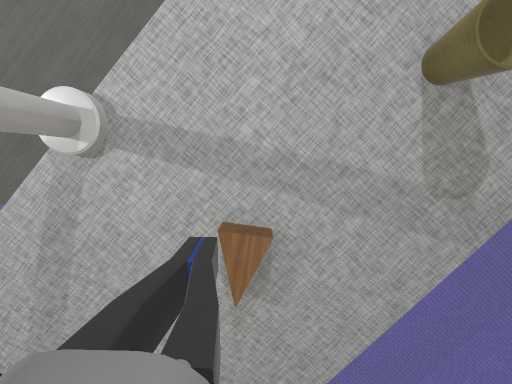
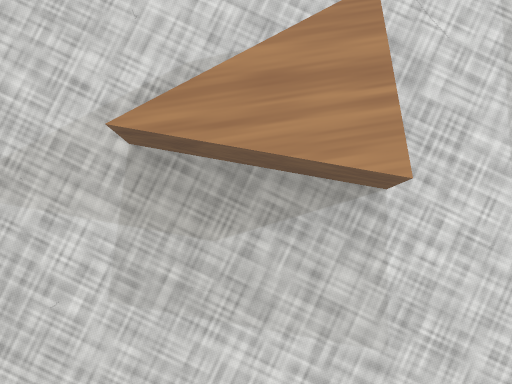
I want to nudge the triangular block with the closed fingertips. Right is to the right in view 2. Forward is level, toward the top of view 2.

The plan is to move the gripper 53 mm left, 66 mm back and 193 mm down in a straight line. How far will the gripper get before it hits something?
About 164 mm
